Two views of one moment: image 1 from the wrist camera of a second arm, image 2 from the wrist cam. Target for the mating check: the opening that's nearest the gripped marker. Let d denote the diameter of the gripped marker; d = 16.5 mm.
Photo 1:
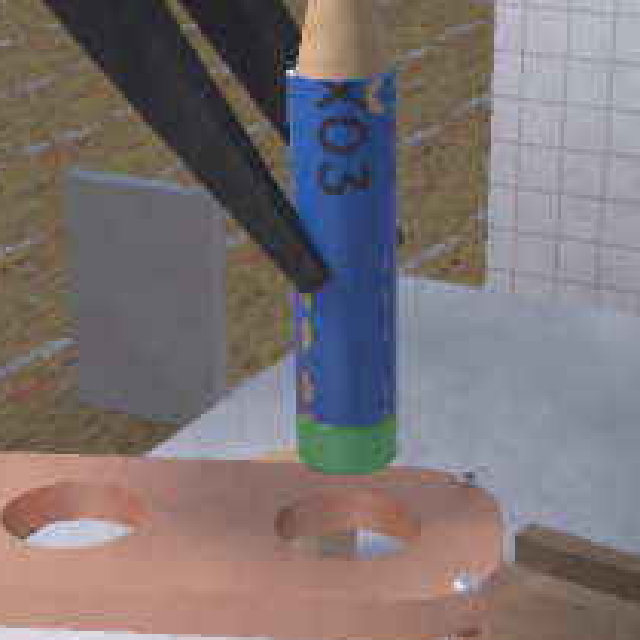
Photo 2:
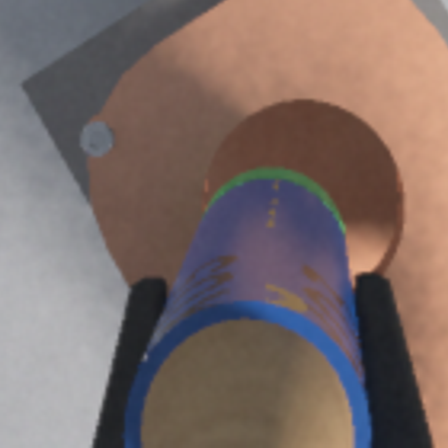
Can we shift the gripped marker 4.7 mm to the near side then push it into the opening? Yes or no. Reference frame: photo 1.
No. Swing the gripped marker's rear end 2.6° to the near side, pivoting on its leading end. Then make that move, and slide it straight in.
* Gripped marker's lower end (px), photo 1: (347, 458)
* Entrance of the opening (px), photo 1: (347, 523)
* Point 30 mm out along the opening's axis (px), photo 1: (347, 351)
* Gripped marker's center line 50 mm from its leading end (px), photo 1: (343, 153)
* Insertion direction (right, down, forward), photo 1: [0.02, 0.90, 0.43]
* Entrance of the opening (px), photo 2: (303, 205)
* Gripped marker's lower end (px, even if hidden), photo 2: (271, 243)
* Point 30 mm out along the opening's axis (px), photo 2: (311, 246)
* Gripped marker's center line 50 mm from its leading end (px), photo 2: (254, 377)
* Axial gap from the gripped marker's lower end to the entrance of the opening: 9.5 mm
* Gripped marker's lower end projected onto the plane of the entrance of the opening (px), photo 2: (271, 230)
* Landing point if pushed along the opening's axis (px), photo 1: (347, 510)
